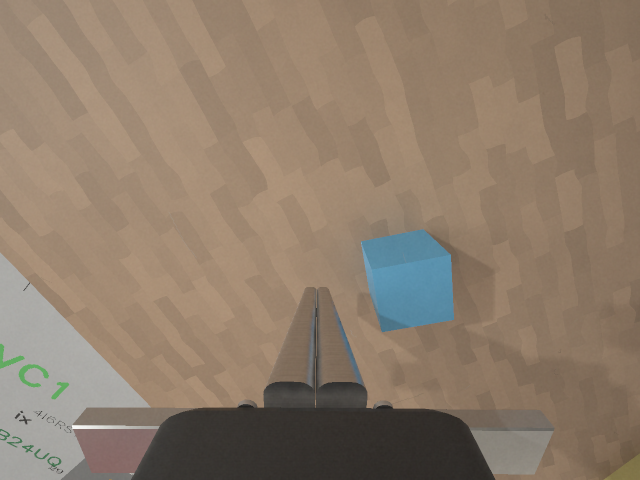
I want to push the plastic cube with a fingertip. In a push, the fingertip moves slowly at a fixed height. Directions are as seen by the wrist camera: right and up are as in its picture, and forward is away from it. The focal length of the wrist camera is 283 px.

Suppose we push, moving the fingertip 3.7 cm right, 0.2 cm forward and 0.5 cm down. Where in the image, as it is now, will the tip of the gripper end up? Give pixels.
(388, 308)

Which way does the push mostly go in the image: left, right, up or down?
right

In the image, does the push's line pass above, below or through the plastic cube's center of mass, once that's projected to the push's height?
Below it

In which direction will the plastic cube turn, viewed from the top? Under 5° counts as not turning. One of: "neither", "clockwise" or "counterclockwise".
counterclockwise
